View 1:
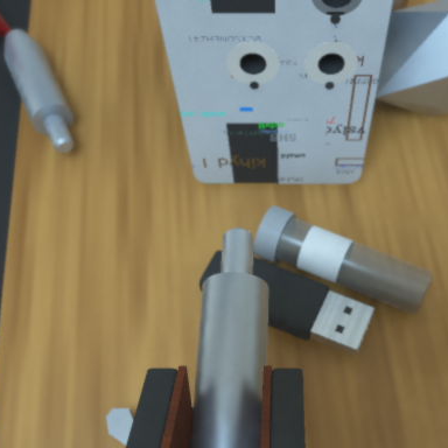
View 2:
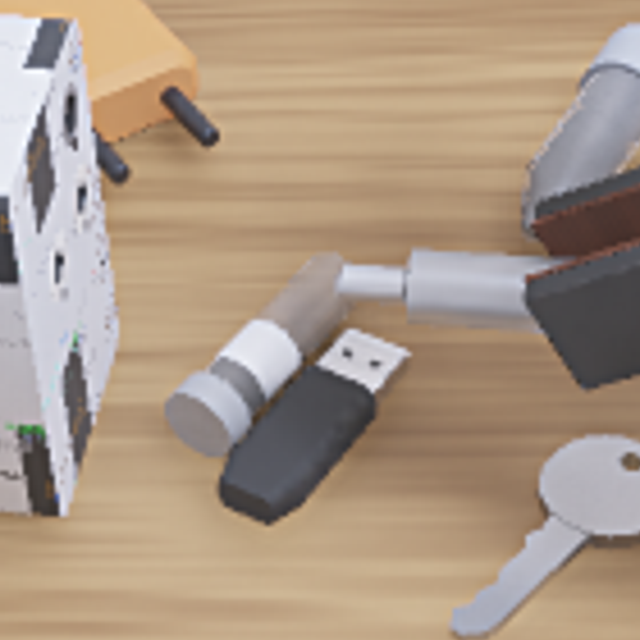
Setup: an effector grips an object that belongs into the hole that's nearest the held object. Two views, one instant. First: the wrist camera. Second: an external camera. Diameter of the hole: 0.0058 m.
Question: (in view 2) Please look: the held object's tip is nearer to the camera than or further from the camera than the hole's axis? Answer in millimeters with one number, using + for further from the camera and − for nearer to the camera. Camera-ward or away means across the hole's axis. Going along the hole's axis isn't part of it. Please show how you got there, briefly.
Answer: View 2: tip at (338, 281), hole at (58, 266)
View 1: tip at (238, 233), hole at (253, 63)
Let g be the gap along the axis, d the offset away from view 2's camera, and s the offset downward in view 2
s ≈ -0.6 mm
In view 2 it looks 42.3 mm out along the axis: 0.97 g + 0.24 d = 42.3
In view 1 it looks -1.4 mm across the axis (right is positive): 0.79 d - 0.61 s = -1.4
Solving: g = 44.2 mm, d = -2.2 mm
Answer: -2.2

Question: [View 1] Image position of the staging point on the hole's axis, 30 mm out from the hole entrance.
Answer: (248, 177)

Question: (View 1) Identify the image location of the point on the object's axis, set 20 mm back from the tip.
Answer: (233, 336)

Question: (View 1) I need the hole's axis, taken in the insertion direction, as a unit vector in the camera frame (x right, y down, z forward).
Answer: [0.00, -0.91, 0.42]

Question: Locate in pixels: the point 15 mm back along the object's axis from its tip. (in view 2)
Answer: (437, 288)

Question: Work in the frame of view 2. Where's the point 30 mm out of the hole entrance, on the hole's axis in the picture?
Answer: (248, 279)

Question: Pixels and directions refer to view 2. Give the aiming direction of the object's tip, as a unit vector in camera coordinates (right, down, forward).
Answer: [-0.97, -0.08, 0.21]

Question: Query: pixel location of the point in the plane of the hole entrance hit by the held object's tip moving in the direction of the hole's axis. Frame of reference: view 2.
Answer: (55, 262)

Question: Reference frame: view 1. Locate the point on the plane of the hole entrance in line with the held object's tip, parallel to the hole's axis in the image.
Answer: (246, 56)

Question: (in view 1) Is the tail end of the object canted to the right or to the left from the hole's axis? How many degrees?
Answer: 0 degrees
